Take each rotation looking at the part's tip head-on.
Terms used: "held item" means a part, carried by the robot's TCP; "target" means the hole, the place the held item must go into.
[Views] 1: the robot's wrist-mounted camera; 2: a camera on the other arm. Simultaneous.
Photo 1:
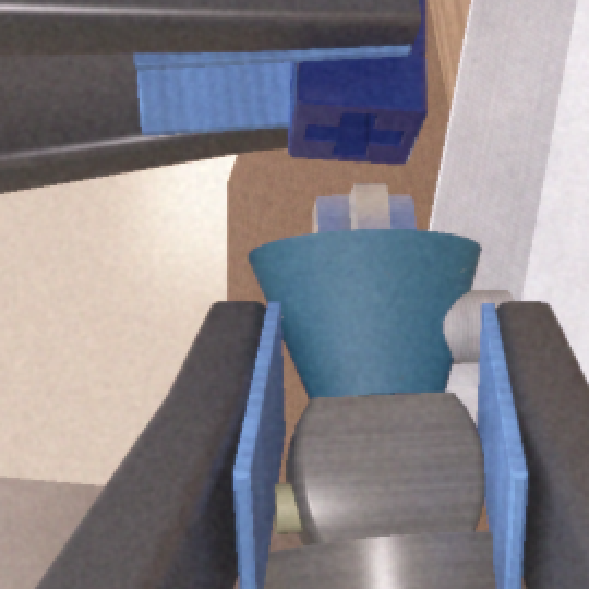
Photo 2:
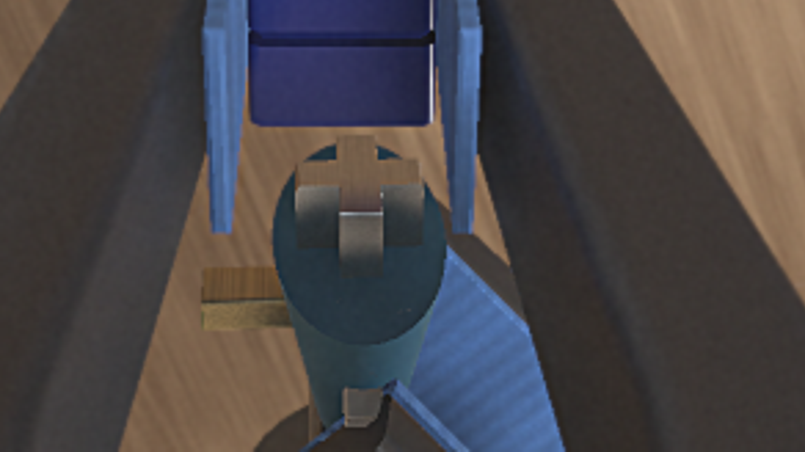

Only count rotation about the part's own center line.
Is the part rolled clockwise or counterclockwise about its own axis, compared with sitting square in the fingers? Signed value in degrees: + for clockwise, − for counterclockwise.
-10.3
